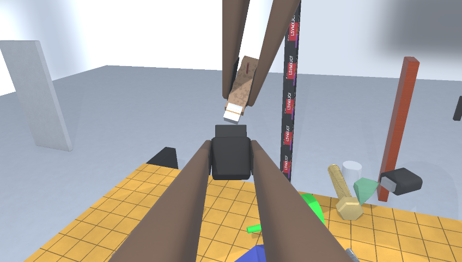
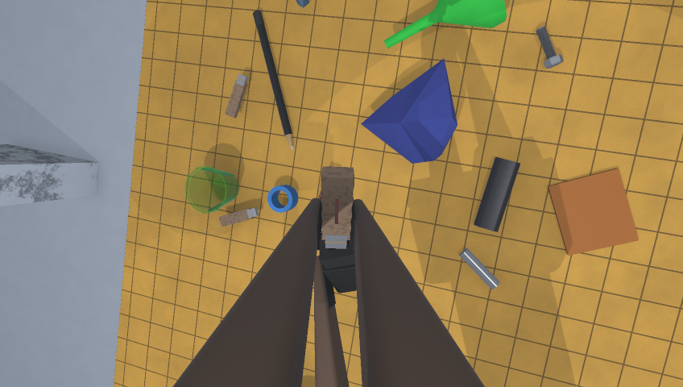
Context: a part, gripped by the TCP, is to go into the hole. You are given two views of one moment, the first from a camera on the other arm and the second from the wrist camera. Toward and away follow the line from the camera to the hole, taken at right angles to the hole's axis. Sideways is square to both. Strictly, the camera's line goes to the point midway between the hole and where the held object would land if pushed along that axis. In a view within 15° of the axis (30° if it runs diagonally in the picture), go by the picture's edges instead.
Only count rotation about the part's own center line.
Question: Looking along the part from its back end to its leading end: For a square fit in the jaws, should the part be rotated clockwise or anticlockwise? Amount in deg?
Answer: 0 degrees
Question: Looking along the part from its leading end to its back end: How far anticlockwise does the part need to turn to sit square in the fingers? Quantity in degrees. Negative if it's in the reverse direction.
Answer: 0
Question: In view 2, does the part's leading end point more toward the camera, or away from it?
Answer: away
